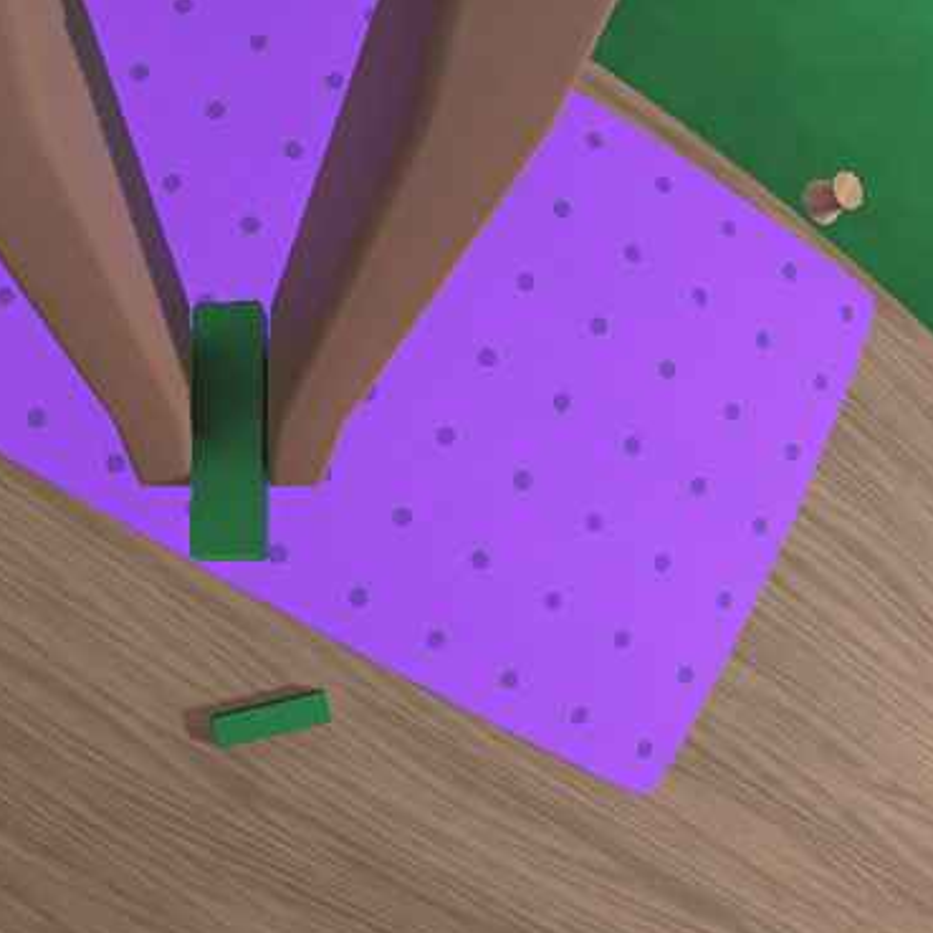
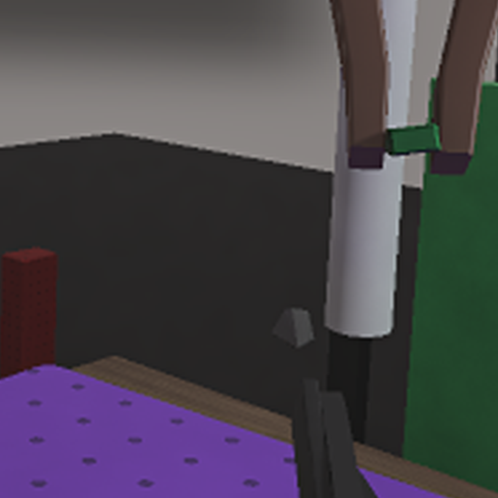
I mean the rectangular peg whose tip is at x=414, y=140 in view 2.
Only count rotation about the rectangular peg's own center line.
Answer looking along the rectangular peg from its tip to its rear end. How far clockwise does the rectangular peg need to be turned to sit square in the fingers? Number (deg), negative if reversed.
12
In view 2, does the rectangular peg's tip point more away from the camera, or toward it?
toward
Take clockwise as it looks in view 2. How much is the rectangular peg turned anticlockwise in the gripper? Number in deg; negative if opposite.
12
